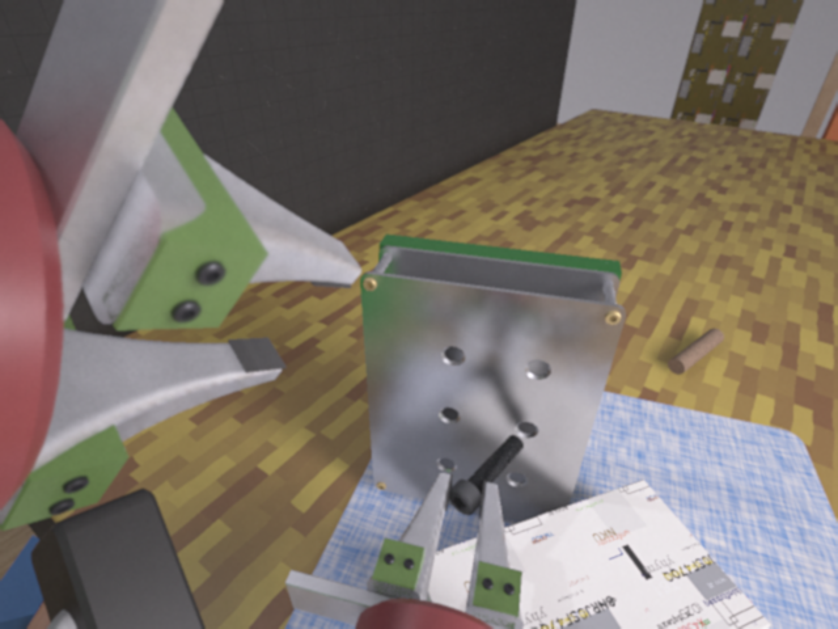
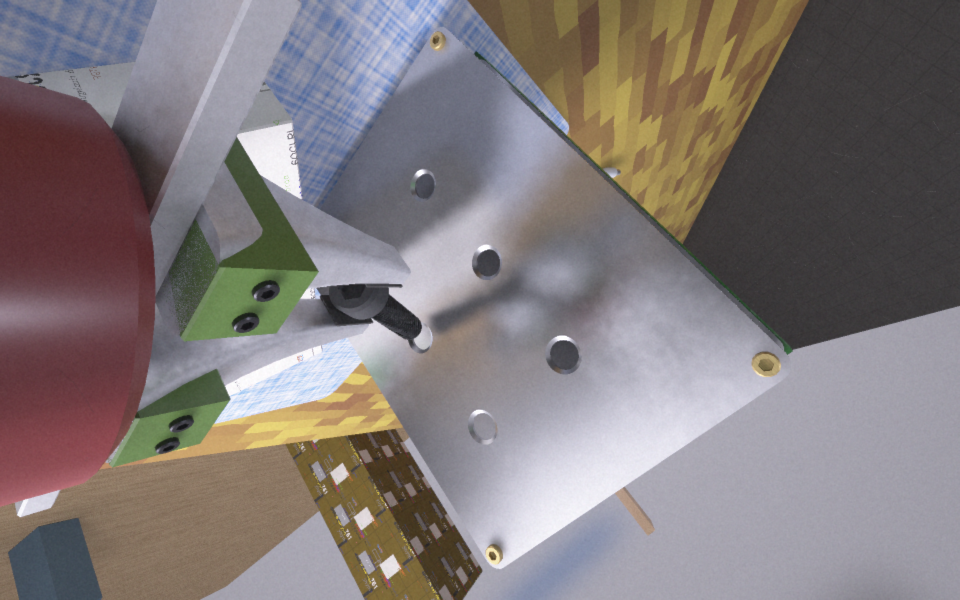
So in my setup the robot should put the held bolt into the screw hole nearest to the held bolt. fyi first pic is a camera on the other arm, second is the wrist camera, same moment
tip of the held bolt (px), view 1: [516, 441]
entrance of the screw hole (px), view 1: [526, 429]
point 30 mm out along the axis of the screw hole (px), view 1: [522, 473]
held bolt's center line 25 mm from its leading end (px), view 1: [490, 470]
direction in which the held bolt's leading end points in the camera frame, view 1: [0.67, -0.43, 0.61]
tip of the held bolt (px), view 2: [410, 327]
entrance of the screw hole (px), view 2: [419, 337]
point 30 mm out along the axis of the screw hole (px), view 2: [365, 346]
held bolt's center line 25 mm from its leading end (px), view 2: [386, 310]
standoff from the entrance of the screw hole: 8.0 mm
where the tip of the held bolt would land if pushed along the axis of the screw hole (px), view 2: [423, 326]
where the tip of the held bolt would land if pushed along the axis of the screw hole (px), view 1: [517, 431]
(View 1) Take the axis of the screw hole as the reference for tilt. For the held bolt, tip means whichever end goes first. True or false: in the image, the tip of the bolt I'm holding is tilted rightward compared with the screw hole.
True
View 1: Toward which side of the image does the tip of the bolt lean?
Right
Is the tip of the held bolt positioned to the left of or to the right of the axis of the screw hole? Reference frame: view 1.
left
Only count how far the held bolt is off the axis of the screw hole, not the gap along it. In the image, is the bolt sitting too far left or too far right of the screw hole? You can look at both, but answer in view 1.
Left
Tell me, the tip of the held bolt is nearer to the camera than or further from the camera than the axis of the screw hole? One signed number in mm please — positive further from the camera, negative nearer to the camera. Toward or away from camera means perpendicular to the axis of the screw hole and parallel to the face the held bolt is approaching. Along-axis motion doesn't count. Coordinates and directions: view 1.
2.0
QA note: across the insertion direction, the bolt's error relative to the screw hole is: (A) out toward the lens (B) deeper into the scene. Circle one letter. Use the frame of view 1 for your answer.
B
